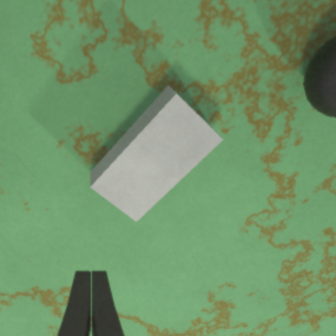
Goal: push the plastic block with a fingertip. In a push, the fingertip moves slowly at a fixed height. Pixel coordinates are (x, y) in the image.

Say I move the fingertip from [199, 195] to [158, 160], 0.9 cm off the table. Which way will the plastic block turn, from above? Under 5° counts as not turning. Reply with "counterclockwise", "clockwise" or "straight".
straight
